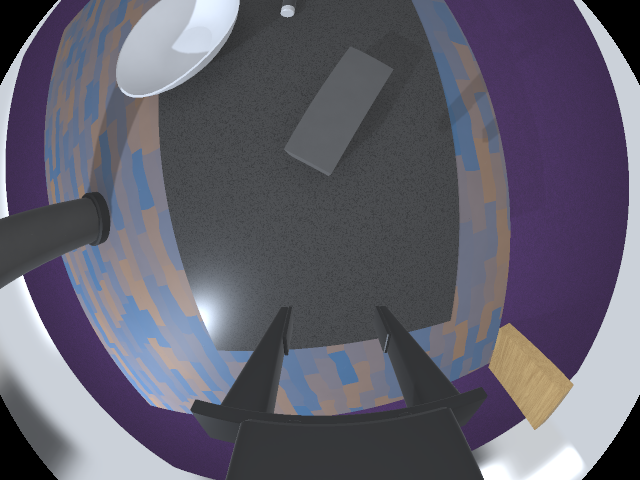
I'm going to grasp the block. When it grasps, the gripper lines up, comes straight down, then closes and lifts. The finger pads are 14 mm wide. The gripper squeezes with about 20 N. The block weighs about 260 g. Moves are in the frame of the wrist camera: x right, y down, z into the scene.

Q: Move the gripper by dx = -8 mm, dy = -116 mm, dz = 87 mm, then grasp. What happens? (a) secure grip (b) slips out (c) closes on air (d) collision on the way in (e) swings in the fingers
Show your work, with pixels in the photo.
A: Open fingertips: (295, 172) and (345, 172)
Their height above the table: 13 mm
Way in: clear.
The fingers overlap it by 39 mm from their tips.
They meet a corner or a slope.
That's too steep for friction to hold.
Answer: b
